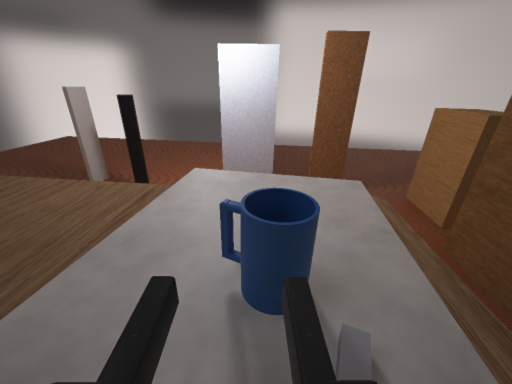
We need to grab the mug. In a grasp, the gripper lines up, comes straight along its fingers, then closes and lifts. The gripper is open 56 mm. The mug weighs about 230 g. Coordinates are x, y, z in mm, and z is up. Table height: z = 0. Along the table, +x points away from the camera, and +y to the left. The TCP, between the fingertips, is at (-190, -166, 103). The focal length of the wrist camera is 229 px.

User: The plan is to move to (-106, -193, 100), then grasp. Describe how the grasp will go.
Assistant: A finger hits the mug on the way in.

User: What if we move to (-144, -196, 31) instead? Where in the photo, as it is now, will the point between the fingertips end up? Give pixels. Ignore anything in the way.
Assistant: (272, 307)

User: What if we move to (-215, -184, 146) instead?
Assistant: (269, 258)

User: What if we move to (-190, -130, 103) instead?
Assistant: (162, 287)

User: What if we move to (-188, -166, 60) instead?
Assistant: (232, 335)

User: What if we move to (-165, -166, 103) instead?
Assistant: (234, 256)

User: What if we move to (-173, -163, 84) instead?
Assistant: (228, 287)

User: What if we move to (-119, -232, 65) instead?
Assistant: (313, 257)

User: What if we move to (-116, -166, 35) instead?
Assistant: (239, 278)
